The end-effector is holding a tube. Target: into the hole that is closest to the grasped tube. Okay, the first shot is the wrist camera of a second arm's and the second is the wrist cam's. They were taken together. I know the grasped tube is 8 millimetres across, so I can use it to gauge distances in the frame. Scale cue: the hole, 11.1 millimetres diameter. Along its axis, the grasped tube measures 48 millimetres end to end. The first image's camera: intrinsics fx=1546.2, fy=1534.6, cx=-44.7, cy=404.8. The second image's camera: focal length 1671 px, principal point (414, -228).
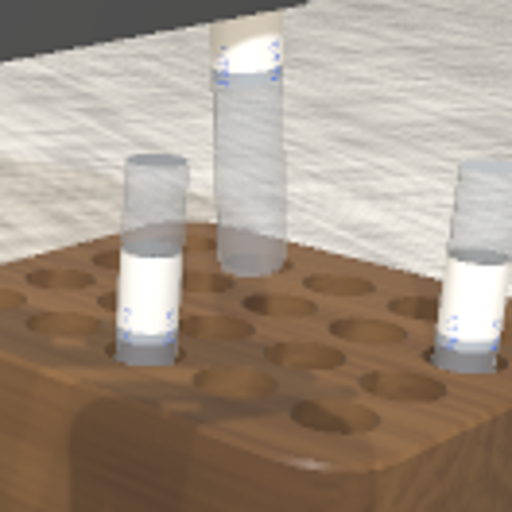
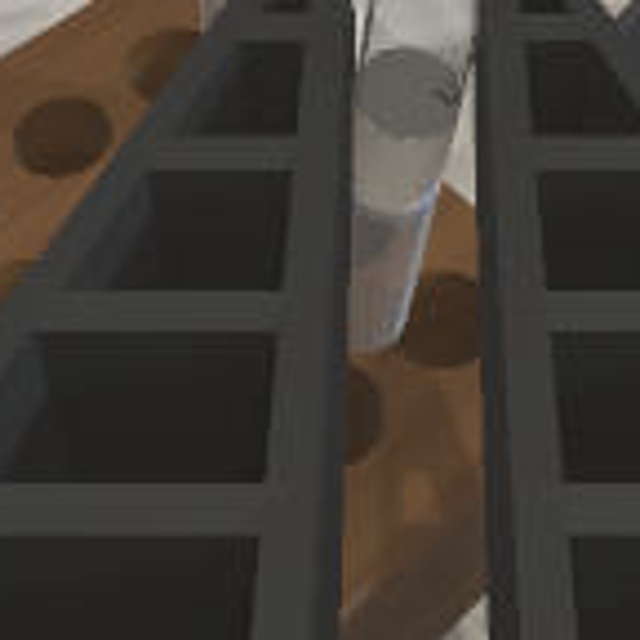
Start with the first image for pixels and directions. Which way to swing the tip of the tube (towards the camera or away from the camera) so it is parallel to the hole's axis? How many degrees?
towards, 8°
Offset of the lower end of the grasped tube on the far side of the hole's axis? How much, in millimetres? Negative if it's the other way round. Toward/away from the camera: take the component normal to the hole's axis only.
-3.3
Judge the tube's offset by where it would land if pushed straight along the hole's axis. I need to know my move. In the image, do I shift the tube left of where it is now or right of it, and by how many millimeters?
Left of it, 0.7 mm
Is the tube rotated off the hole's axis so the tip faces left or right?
right
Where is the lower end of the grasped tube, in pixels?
(251, 264)
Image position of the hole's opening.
(235, 382)
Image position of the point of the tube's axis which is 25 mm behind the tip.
(247, 65)
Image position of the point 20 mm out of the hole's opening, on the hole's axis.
(248, 232)
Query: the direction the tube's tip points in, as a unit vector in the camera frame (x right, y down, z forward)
[0.11, 0.87, 0.48]
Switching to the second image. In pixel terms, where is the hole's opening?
(329, 414)
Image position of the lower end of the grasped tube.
(361, 313)
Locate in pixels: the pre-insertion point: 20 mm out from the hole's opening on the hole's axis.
(321, 293)
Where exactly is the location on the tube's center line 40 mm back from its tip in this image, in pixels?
(414, 61)
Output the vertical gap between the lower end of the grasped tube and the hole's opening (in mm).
16.8 mm
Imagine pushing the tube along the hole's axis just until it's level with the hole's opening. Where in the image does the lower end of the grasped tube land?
(364, 413)
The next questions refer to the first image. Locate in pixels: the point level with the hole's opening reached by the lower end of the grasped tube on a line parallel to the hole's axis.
(240, 392)
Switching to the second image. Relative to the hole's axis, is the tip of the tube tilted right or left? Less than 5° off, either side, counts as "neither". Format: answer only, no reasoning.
left
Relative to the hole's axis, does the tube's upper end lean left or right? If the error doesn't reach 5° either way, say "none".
right
